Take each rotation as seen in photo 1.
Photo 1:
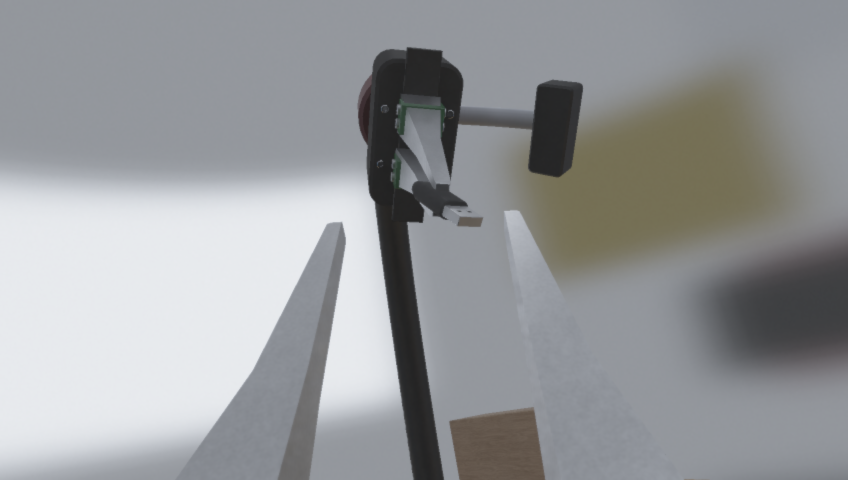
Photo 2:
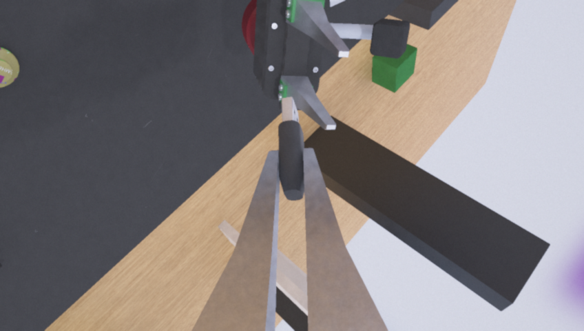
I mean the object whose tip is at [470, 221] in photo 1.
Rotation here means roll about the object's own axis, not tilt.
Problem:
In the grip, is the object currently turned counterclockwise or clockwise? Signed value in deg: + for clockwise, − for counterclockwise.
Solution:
8
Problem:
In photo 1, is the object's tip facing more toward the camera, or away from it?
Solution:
toward
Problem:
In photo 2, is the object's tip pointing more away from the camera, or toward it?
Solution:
away
